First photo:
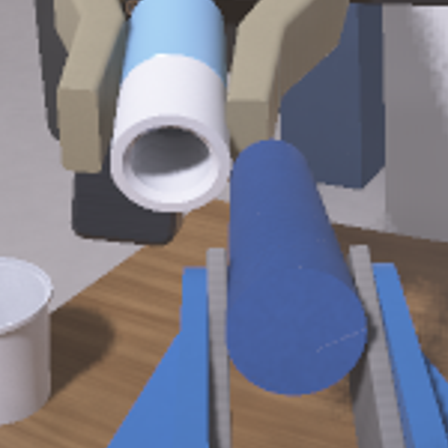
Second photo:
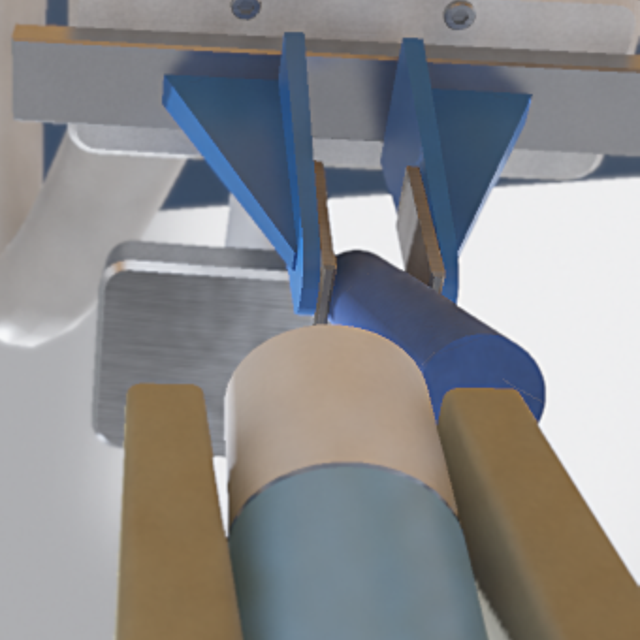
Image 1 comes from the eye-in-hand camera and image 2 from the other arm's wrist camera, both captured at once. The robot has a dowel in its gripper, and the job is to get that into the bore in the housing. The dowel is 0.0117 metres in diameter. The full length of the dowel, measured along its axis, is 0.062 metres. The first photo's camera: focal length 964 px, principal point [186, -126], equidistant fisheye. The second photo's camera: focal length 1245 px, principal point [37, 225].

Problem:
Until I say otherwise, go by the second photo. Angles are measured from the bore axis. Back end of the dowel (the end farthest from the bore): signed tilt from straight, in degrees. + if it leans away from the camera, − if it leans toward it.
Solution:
22°

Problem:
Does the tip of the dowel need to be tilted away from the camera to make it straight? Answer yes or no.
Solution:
yes

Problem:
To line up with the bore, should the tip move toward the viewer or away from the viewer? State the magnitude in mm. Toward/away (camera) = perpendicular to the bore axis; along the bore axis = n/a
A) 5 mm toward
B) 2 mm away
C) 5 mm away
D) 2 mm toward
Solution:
A

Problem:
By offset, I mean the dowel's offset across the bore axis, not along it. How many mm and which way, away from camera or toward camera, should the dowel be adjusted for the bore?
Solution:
5 mm toward the camera.

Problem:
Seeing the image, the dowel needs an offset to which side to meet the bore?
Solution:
The left

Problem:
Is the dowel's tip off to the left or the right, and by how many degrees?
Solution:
The right, 9°

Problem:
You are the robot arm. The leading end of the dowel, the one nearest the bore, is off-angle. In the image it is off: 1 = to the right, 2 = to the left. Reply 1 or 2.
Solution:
1
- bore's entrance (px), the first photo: [170, 165]
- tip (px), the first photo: [271, 178]
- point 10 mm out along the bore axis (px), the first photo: [168, 206]
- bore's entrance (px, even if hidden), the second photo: [325, 406]
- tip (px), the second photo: [482, 396]
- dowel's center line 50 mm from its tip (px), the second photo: [373, 303]
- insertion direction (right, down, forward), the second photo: [-0.12, 0.50, -0.86]
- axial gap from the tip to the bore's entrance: 4 mm
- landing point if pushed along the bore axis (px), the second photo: [491, 424]
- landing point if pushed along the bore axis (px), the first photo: [269, 162]
